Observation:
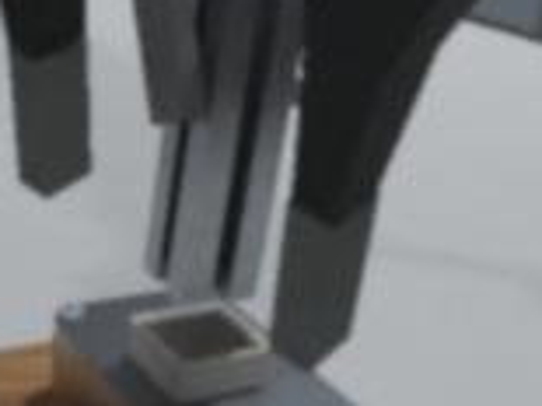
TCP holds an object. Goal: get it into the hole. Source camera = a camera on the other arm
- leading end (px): [198, 283]
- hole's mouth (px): [201, 331]
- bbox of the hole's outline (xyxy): [142, 306, 262, 360]
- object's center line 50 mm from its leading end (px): [231, 80]
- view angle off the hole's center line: 62°
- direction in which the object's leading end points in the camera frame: [-0.12, 0.88, 0.45]
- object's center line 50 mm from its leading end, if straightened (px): [216, 77]
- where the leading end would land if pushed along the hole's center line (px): [194, 326]
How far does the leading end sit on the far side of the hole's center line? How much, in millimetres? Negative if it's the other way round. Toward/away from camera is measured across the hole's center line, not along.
2
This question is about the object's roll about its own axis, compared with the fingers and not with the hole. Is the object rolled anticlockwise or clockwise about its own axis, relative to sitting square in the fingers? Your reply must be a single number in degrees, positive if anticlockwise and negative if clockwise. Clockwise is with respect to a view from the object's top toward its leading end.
-16
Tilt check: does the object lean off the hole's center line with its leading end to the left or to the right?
left
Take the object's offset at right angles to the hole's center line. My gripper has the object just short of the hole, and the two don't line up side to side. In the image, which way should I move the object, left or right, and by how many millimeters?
Right, 2 mm
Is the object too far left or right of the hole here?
left
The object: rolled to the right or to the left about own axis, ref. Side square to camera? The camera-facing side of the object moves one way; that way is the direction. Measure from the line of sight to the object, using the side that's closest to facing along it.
right
